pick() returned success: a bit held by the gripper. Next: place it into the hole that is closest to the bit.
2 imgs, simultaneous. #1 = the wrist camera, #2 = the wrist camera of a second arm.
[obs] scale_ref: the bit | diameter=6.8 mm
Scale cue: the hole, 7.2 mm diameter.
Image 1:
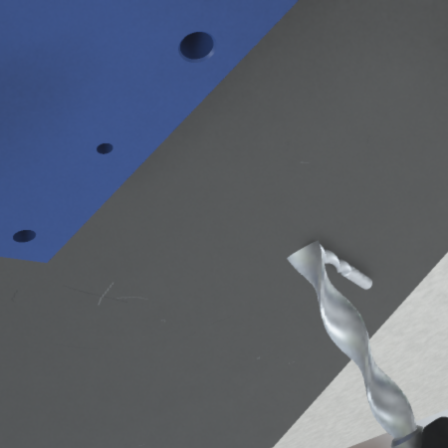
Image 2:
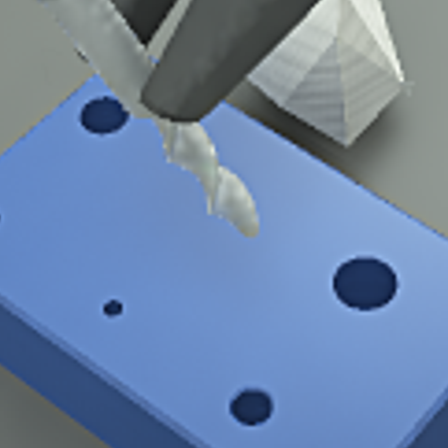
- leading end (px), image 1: (302, 249)
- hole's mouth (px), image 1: (197, 47)
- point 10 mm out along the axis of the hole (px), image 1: (214, 79)
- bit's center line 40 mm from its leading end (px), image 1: (410, 442)
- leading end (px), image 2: (244, 222)
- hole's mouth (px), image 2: (251, 406)
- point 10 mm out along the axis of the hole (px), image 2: (249, 377)
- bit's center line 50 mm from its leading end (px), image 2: (115, 53)
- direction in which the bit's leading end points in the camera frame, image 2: [0.29, 0.47, 0.83]
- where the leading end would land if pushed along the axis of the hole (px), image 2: (255, 405)
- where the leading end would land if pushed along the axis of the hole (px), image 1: (197, 45)

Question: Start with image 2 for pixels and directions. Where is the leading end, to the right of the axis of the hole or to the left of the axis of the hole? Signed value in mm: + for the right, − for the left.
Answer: 0.7

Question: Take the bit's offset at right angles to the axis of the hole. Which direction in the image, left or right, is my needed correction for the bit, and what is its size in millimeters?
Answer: Left, 0.7 mm

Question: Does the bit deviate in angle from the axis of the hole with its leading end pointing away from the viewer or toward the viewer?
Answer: away

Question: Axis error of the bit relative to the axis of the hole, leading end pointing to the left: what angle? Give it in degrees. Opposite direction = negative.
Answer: -18

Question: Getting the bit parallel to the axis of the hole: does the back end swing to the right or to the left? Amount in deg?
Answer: right, 18°

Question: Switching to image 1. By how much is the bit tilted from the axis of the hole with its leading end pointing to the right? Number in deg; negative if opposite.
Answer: -2

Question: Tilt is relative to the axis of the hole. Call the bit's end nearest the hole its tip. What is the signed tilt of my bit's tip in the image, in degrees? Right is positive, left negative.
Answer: -2°
